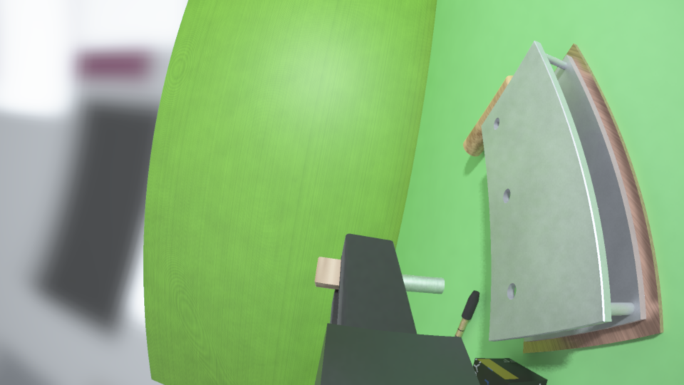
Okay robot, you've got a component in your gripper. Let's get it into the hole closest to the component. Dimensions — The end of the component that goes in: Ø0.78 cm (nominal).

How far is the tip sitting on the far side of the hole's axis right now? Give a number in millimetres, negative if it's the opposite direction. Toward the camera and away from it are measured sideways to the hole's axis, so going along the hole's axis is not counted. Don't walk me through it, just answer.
0
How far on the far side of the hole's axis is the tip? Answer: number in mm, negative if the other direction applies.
0
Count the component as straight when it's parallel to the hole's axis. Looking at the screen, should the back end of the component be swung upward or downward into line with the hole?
upward
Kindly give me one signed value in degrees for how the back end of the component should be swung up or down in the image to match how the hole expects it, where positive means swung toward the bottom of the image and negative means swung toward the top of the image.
-3°
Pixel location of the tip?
(441,286)
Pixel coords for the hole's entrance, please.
(511,291)
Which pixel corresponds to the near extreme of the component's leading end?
(444,286)
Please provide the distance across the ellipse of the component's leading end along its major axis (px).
16 px
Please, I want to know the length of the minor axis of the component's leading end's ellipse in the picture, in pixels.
5 px
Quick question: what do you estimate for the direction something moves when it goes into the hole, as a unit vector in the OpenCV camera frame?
[0.98, 0.18, 0.00]
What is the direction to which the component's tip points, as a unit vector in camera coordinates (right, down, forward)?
[0.99, 0.13, -0.01]
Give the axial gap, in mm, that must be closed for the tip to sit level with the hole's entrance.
40 mm
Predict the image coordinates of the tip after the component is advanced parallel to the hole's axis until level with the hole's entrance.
(511,293)
